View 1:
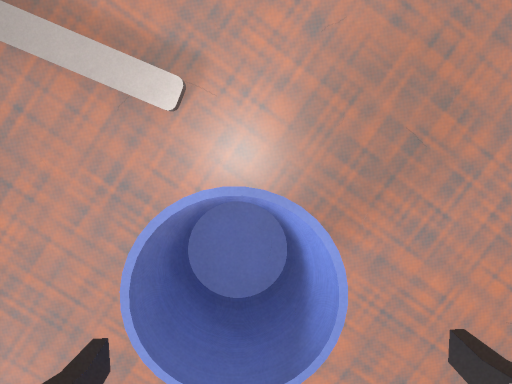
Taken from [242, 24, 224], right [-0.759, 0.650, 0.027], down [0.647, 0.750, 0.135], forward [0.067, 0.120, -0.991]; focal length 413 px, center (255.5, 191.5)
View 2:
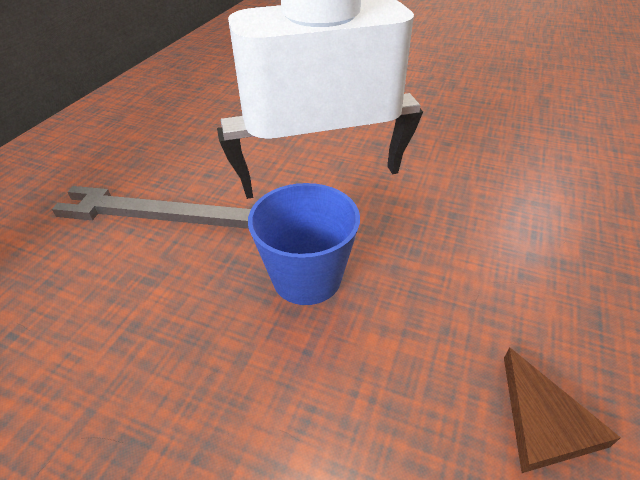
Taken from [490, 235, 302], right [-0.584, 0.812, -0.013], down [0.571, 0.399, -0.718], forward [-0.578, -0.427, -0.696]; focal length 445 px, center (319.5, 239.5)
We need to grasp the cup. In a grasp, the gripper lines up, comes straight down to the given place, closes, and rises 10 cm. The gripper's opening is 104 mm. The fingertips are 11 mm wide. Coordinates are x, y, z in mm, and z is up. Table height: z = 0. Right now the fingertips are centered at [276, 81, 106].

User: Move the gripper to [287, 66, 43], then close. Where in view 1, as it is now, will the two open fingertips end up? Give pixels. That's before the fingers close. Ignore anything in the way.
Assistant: [112, 274] and [341, 269]

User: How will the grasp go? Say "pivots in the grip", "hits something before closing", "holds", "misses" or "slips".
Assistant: holds

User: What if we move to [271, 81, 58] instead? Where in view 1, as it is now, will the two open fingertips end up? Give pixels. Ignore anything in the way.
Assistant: [156, 286] and [402, 281]

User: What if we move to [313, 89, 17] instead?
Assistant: [123, 321] and [320, 316]

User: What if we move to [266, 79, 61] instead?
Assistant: [160, 279] and [412, 273]
